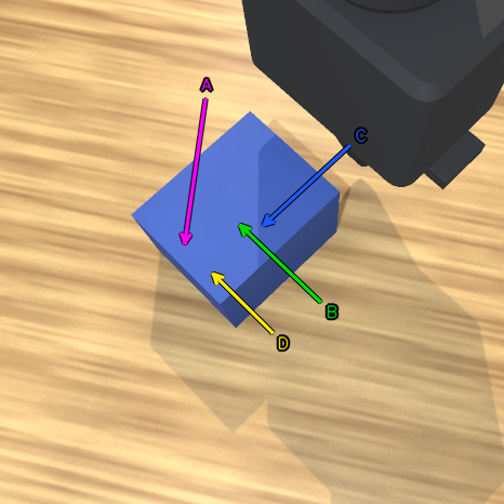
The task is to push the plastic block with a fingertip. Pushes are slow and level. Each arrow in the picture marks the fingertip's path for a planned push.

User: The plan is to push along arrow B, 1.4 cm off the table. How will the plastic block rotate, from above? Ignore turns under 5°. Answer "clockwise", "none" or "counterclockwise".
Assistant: none
